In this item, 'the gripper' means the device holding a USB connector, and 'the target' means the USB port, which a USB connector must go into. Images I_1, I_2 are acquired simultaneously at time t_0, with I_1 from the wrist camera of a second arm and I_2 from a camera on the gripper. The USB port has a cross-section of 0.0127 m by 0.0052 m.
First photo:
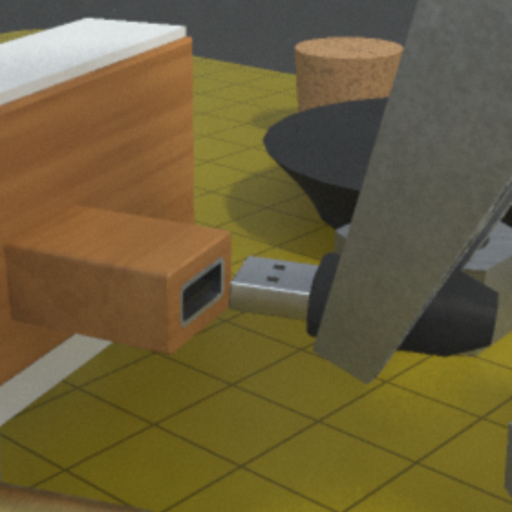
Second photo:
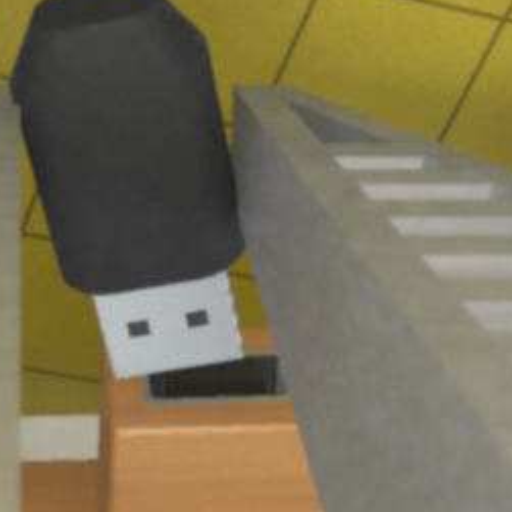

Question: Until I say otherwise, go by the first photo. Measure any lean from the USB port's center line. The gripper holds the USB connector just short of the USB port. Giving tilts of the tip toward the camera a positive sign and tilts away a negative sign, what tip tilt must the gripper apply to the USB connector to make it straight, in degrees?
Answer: -13°

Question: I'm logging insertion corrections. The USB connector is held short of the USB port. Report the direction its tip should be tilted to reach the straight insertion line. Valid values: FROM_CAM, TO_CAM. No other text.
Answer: FROM_CAM

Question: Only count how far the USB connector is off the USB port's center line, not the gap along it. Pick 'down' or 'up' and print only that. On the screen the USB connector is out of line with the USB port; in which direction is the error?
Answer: up

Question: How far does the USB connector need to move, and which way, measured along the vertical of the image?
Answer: 2.4 mm toward the bottom

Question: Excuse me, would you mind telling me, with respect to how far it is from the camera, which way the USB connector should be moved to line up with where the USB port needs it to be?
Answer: Nearer the camera

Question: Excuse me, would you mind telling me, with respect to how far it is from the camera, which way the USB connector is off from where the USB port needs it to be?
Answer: Too far from the camera

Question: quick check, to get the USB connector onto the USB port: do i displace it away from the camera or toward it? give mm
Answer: toward the camera, 3.2 mm

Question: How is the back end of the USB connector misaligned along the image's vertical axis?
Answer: Tilted up

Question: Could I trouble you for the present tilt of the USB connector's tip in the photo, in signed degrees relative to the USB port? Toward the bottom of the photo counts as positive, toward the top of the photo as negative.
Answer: +2°
